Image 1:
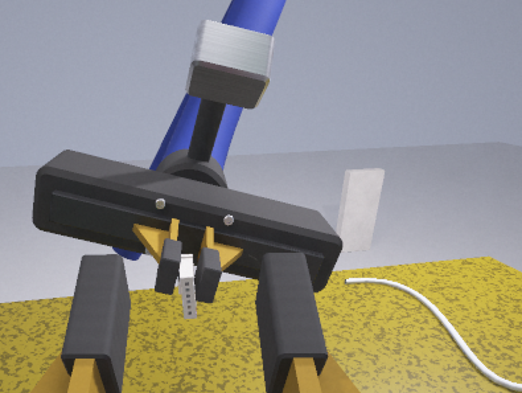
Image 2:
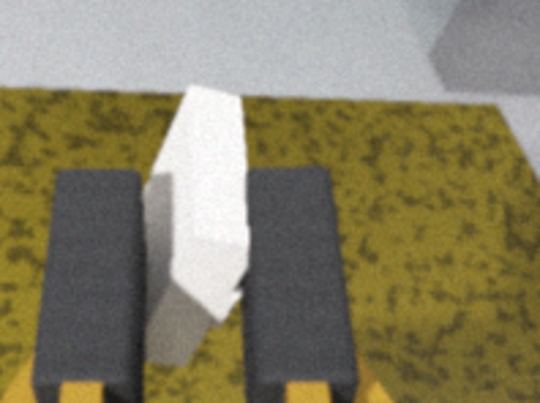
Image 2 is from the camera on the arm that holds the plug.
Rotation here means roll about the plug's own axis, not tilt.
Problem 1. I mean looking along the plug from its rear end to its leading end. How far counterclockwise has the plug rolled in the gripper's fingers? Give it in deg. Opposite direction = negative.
-19

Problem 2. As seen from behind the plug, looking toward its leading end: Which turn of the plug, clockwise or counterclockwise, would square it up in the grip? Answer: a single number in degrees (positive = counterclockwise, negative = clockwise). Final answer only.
19

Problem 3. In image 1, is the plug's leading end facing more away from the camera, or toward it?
Toward
